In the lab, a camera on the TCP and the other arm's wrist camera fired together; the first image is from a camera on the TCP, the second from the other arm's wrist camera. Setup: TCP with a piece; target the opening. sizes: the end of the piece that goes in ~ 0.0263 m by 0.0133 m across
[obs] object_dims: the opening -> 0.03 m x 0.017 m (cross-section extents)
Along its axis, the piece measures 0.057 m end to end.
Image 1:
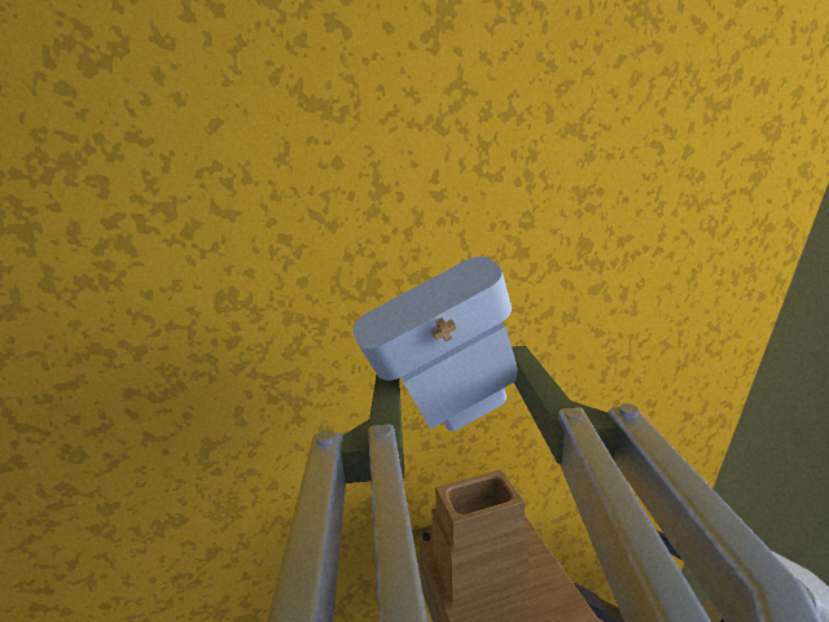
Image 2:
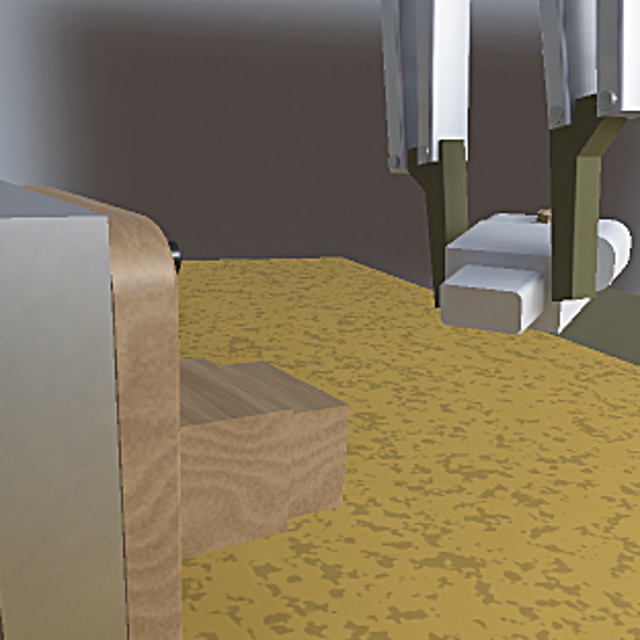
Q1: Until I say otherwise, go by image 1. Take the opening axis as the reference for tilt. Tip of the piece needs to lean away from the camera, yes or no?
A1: No
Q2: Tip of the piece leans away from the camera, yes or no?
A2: Yes
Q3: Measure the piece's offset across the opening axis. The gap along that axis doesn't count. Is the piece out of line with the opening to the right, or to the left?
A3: left
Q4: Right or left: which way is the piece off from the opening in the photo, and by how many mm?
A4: Left, 2.8 mm
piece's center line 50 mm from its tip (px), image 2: [544, 251]
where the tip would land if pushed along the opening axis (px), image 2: [277, 330]
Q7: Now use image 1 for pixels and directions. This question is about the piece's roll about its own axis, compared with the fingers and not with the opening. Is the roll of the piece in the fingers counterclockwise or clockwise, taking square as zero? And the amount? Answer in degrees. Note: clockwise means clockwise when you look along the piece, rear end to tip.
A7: counterclockwise, 16.4°
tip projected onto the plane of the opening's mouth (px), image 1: [472, 535]
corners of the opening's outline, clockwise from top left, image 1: [444, 489], [497, 475], [514, 498], [457, 514]
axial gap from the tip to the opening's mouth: 68.0 mm
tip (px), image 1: [472, 405]
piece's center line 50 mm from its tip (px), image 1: [433, 316]
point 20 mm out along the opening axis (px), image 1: [478, 461]
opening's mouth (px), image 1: [478, 493]
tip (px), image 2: [479, 309]
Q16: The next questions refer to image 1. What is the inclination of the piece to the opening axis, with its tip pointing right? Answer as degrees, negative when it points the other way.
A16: 13.9
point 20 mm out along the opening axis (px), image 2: [367, 417]
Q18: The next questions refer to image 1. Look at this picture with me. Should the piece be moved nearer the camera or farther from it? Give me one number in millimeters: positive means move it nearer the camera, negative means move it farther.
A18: -25.0 mm
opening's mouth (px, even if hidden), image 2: [301, 429]
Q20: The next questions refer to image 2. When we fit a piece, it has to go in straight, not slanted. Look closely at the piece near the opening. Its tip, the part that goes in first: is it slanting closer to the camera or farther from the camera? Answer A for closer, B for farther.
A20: A
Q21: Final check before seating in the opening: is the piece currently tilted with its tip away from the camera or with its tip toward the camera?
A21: It is tilted with its tip 16.7° toward the camera.
